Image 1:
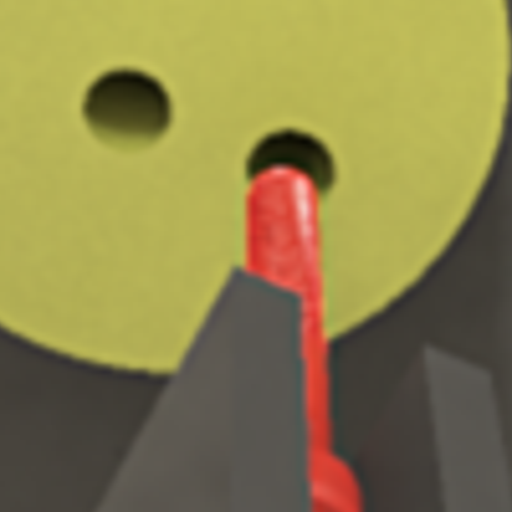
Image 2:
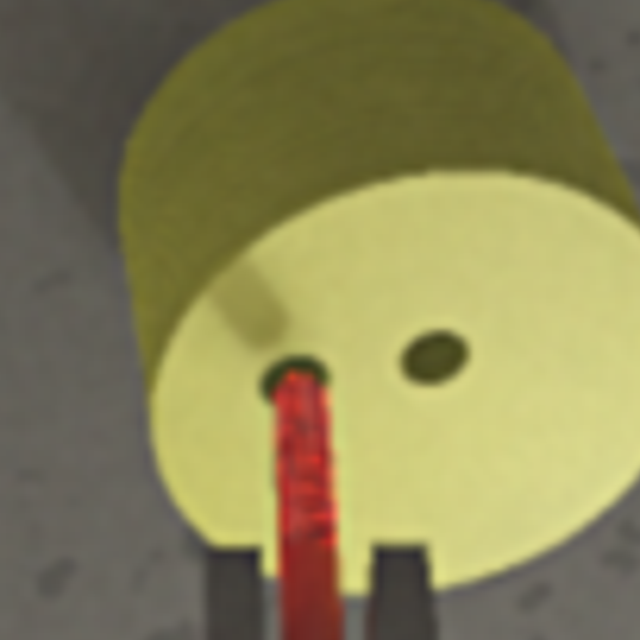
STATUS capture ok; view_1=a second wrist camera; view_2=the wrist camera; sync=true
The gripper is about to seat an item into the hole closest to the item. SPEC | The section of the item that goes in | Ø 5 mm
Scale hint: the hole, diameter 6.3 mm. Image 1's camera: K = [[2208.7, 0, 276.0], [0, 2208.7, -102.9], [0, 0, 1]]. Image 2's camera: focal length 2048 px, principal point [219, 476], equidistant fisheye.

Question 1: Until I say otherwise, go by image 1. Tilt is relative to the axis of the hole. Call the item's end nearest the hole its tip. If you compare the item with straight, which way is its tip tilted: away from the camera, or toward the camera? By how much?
Toward the camera, 5 degrees

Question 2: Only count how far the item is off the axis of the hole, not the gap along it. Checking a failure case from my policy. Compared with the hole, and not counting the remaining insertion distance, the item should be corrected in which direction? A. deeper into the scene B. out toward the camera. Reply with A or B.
B

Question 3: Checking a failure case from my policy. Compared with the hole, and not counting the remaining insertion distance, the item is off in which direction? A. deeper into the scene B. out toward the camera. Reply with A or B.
A

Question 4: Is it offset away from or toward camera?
Away

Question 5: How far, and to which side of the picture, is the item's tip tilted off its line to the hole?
7° to the left

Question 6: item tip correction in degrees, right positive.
7
